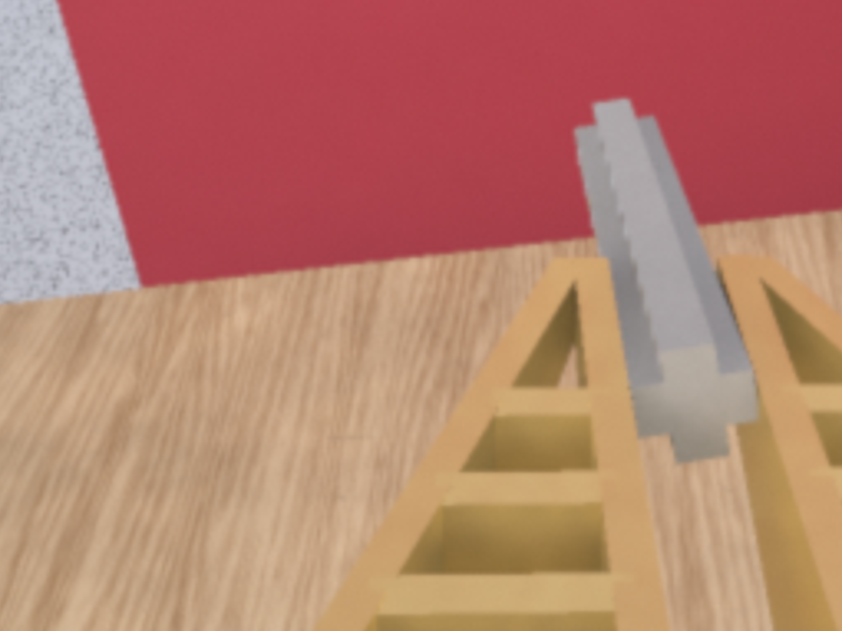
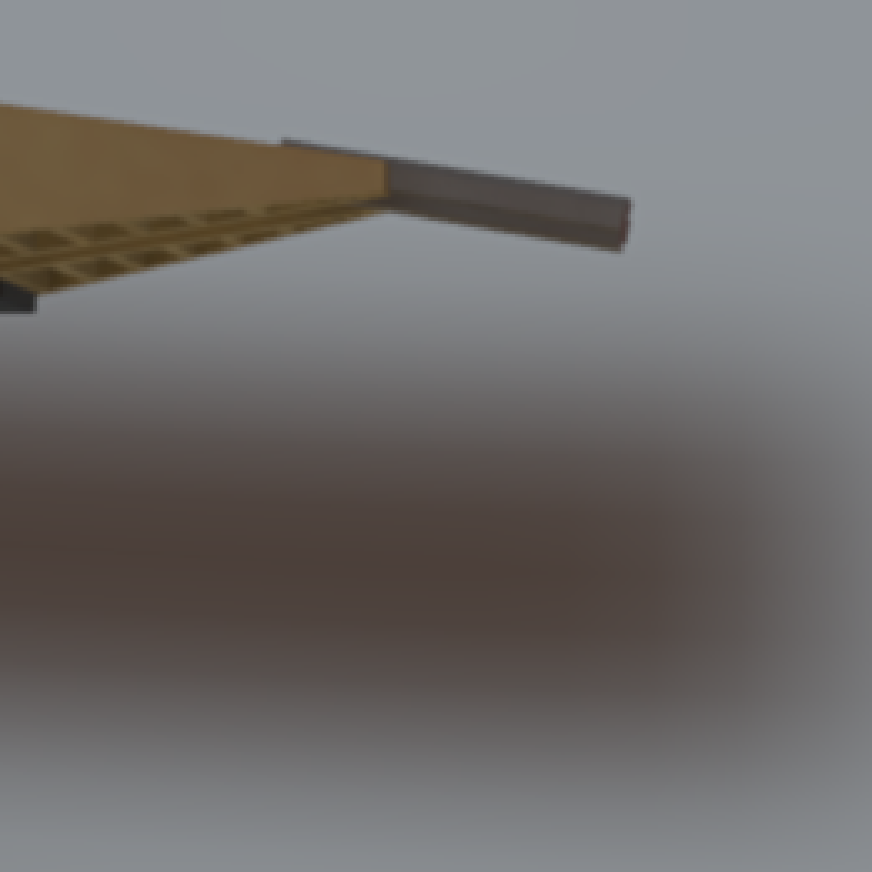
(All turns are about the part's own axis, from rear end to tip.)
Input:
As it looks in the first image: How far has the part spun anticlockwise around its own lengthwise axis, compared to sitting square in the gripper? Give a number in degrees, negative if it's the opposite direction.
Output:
8
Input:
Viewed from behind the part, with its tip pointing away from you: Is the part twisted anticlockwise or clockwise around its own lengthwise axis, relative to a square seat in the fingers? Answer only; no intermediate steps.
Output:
Anticlockwise
